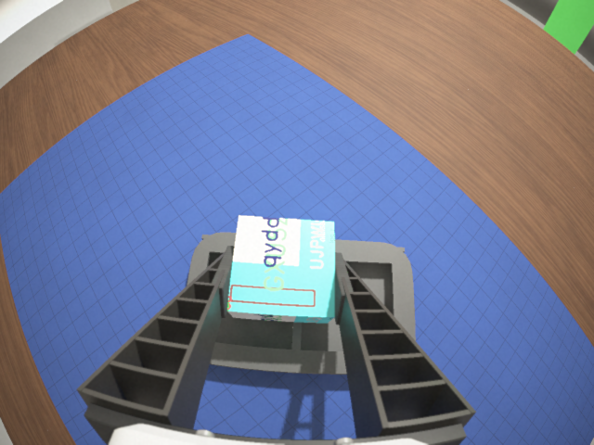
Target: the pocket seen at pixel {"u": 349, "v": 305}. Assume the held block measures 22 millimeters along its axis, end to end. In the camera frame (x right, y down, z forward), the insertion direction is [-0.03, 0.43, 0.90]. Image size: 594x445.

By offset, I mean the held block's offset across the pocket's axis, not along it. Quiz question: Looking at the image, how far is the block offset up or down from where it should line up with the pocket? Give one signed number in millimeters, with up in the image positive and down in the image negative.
+17 mm
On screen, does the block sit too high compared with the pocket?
Yes
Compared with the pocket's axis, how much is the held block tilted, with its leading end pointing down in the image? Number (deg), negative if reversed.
+1.3
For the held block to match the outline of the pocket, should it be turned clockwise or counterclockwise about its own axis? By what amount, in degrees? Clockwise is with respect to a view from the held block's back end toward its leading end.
clockwise, 0.9°
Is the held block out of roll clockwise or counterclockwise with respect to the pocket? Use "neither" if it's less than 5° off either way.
neither
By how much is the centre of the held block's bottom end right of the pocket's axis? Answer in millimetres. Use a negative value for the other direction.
-40
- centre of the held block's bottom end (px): [282, 276]
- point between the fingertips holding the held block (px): [283, 263]
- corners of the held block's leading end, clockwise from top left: [242, 232], [327, 237], [327, 323], [233, 317]
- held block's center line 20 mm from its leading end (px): [283, 265]
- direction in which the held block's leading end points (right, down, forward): [-0.07, 0.45, 0.89]
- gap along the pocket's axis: 3 mm
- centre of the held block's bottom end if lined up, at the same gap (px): [350, 304]
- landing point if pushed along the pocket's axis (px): [283, 277]
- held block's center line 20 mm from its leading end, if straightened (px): [282, 266]
